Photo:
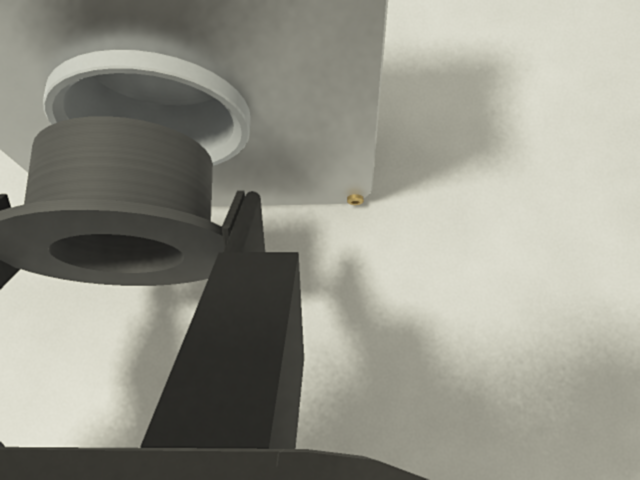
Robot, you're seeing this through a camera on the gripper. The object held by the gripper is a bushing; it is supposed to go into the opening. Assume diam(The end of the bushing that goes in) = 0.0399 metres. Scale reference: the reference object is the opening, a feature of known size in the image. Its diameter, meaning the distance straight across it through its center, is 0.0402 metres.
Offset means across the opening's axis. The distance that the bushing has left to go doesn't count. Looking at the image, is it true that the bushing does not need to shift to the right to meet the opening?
No
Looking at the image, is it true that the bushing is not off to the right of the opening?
Yes
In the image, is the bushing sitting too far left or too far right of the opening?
Left
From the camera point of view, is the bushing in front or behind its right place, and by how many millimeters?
In front, 1.2 mm
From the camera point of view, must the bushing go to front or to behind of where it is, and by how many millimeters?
To behind, 1.2 mm
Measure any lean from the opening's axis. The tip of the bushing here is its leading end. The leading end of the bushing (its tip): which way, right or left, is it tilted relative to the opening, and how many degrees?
Left, 2°
